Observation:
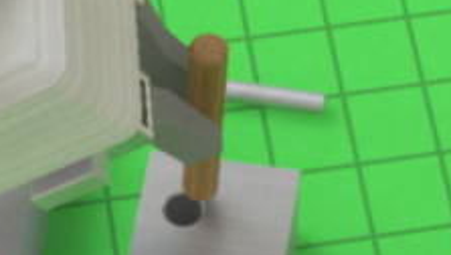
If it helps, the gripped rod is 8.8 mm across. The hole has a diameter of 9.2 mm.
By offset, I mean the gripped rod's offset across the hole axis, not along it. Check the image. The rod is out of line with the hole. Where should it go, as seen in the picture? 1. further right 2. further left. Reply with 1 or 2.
2
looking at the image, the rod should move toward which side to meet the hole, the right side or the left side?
the left side
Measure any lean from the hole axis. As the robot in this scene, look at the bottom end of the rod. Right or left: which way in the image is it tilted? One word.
left
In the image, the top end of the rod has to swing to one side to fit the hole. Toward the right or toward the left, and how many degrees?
Toward the left, 3°
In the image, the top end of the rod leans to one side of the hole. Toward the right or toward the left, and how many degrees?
Toward the right, 3°
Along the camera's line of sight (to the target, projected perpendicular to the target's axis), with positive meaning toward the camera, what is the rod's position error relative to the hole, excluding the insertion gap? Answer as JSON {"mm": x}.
{"mm": -3}
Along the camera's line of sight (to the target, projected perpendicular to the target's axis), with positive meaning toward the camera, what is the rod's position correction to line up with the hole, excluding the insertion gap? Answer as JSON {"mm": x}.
{"mm": 3}
